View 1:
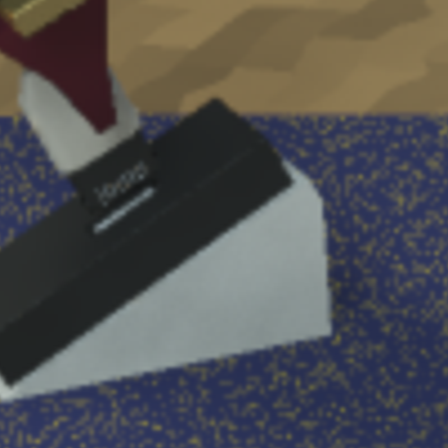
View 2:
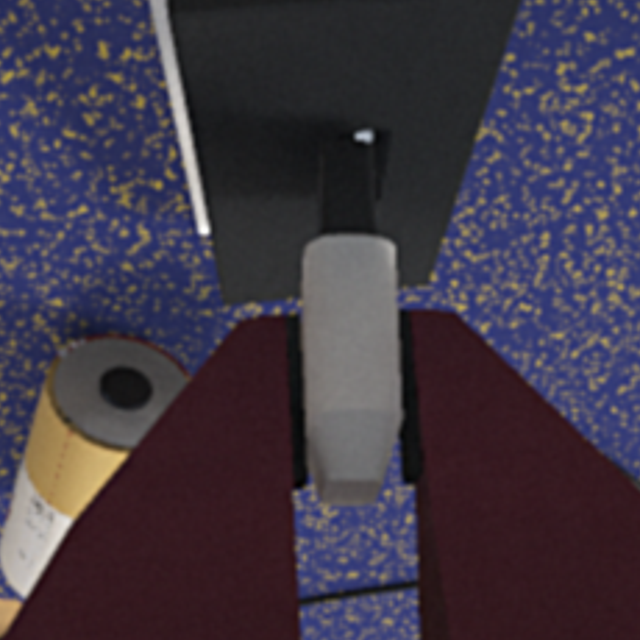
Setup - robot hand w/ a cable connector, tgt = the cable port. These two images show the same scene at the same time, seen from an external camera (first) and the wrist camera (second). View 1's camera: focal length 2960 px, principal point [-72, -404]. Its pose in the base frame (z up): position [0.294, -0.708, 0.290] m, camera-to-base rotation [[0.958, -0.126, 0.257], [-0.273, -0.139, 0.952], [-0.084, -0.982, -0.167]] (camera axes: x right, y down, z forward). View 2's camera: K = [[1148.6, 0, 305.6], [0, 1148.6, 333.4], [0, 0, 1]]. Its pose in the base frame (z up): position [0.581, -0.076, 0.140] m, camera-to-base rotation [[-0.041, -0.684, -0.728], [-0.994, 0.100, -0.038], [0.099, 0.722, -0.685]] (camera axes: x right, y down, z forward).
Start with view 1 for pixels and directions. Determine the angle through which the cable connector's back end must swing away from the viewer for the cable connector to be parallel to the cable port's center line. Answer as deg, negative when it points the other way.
-6

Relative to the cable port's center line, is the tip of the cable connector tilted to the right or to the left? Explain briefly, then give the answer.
Tip at [123, 187]
10 mm back along its center line: [103, 152]
If it were straight, that would be at [103, 154]
The difference has a component of 1.3 px to the right
At about 4.34 px/mm, that's 1.3 / 4.34 = 0.3 mm
Its back end leans asin(0.3 / 10) = 2° that way, so its tip points to the left
So: left

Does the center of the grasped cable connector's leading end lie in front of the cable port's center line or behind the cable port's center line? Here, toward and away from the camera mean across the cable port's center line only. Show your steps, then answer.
View 1: tip at [123, 187], cable port at [122, 206]
View 2: tip at [343, 181], cable port at [361, 170]
Let g be the gap along the axis, d the offset away from view 1's camera, and s the offset to the right in view 1
s ≈ 2.5 mm
In view 1 it looks 3.5 mm out along the axis: 0.89 g + 0.46 d = 3.5
In view 2 it looks -2.2 mm across the axis (right is positive): -0.98 d + 0.22 s = -2.2
Solving: g = 2.5 mm, d = 2.8 mm
So: behind

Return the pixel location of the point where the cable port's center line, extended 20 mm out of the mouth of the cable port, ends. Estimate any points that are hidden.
[80, 139]

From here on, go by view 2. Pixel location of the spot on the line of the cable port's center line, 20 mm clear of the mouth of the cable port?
[382, 330]

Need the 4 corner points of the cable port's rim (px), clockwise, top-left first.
[339, 132], [393, 127], [380, 202], [333, 206]

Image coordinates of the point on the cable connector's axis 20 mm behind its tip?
[347, 345]

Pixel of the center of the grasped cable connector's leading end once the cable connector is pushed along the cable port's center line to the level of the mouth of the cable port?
[340, 161]

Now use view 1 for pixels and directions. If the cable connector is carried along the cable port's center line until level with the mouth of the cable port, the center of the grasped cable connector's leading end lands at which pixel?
[129, 196]
